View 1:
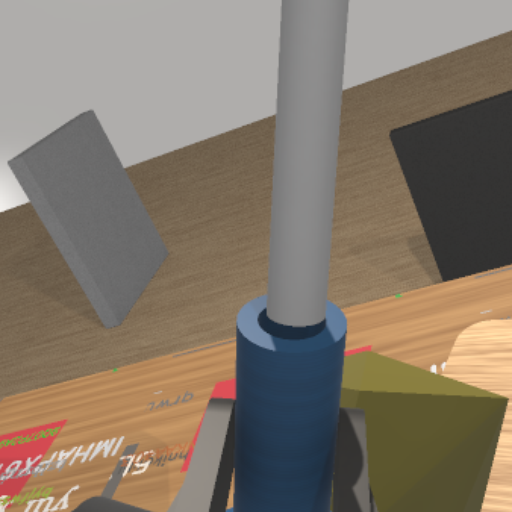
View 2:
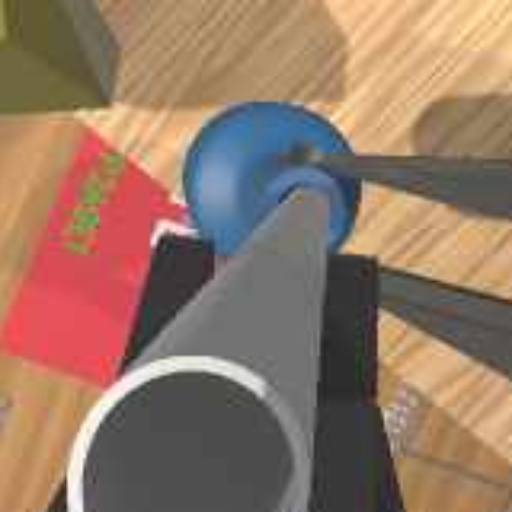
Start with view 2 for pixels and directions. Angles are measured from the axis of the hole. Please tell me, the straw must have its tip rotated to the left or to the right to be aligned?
To the left.

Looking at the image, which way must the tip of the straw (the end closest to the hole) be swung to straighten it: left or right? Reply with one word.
left

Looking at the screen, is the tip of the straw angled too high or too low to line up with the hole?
Too low

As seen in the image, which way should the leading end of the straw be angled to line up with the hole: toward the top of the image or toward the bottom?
top
